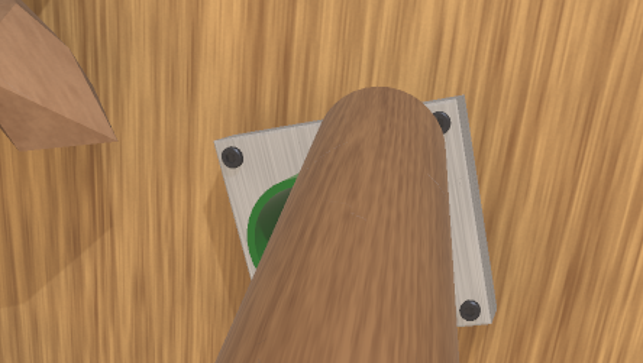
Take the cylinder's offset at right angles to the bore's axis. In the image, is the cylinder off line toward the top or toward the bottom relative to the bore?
Toward the top
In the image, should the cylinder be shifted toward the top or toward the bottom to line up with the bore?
Toward the bottom
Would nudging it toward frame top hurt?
Yes
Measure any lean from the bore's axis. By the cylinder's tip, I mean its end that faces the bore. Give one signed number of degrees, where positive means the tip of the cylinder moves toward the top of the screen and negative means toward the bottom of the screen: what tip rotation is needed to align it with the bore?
-8.7
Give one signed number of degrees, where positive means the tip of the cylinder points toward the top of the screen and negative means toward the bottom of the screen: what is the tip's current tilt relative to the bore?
8.7
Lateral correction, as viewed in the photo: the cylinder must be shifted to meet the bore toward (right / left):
Left
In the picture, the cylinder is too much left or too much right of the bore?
Too much right
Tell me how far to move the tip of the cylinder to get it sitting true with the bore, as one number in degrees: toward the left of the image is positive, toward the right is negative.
-11.8°
